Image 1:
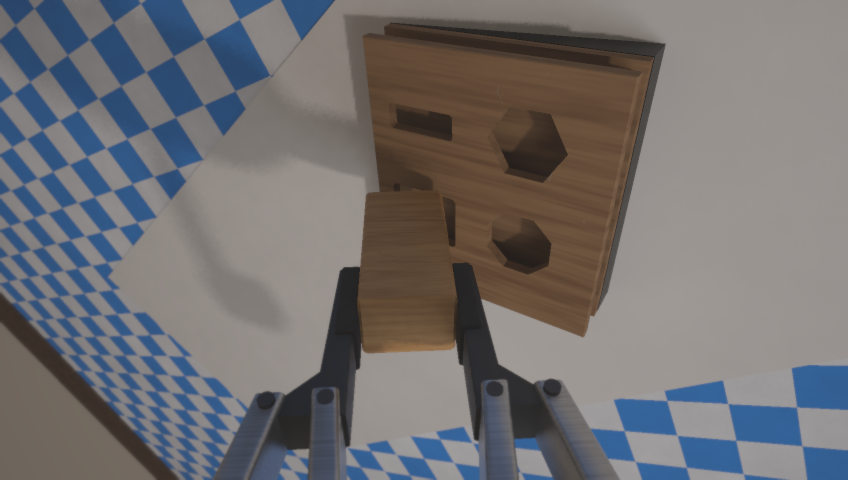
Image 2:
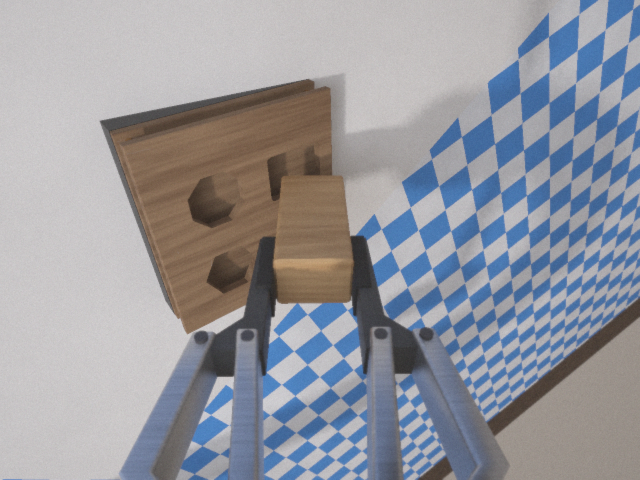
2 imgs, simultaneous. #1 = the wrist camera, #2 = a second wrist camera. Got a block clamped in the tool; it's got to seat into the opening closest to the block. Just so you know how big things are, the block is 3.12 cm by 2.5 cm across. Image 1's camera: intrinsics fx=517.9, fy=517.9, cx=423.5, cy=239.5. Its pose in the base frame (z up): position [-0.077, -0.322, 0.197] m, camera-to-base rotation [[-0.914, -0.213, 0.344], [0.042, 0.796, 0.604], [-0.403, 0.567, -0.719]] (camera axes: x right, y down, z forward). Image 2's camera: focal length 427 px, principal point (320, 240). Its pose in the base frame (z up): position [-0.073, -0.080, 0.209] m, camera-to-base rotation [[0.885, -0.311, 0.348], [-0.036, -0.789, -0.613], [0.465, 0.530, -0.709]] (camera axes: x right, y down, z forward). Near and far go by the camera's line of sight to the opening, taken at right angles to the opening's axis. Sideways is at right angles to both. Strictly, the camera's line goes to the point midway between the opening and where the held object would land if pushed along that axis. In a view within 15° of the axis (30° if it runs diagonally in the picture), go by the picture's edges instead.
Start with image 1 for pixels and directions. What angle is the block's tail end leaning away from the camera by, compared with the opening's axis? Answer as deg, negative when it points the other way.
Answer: -25
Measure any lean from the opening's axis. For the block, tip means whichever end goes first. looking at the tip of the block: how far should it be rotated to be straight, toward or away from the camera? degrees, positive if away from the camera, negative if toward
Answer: -25°
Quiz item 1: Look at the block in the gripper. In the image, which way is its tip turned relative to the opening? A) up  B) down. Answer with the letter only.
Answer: A
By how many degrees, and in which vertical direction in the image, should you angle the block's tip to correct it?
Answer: 25° down
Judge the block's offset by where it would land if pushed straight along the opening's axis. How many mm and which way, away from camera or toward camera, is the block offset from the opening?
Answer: 6 mm toward the camera.
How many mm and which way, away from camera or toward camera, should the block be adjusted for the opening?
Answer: 6 mm away from the camera.
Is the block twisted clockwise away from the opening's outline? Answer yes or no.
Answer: Yes
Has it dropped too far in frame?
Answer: No
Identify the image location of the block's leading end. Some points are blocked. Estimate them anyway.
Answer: (404, 215)
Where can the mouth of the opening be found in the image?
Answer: (424, 215)
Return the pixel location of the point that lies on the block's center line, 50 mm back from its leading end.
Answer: (407, 295)
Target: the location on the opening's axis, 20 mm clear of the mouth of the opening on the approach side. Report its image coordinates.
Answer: (399, 238)
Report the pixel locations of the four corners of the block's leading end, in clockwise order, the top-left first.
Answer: (367, 193), (439, 190), (438, 236), (371, 238)
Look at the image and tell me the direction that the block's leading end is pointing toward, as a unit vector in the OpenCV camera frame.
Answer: [-0.05, -0.59, 0.81]
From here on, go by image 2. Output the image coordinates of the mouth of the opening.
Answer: (295, 171)
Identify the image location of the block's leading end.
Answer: (312, 195)
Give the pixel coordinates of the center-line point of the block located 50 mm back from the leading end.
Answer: (313, 258)
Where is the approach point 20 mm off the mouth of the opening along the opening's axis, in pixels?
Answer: (317, 186)
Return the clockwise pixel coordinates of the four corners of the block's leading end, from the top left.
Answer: (283, 176), (341, 175), (340, 213), (285, 213)
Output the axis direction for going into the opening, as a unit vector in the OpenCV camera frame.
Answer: [-0.58, -0.48, 0.65]
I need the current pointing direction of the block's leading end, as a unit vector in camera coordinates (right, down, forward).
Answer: [-0.02, -0.62, 0.78]
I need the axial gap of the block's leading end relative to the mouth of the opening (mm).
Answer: 14 mm
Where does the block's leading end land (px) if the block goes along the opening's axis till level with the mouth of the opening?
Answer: (297, 184)
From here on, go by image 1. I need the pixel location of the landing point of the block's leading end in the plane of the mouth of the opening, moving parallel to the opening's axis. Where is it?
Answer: (422, 199)
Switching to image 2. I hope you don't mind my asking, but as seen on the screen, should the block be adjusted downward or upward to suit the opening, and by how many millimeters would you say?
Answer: Upward, 5 mm
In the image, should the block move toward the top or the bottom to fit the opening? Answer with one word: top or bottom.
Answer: top
